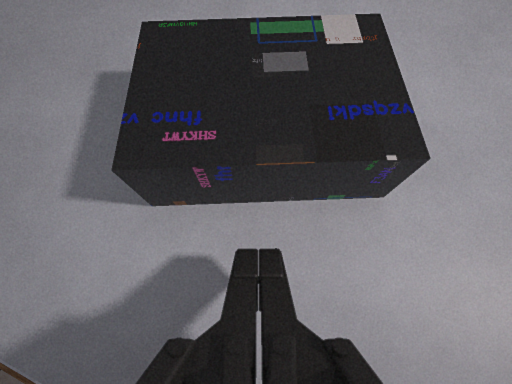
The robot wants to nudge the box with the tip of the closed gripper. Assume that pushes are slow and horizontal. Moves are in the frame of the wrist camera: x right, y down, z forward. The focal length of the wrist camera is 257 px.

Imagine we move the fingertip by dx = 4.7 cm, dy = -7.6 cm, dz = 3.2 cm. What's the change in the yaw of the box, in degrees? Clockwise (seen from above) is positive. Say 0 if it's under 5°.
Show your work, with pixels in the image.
The push goes from [258, 265] to [343, 111].
In the image, it goes mostly up.
The center of mass is at [264, 110]. Projected to the push's height, it's at [264, 105].
The push's line passes right of the center of mass.
Pushing up, right of the center of mass, turns it counterclockwise.
Answer: -32
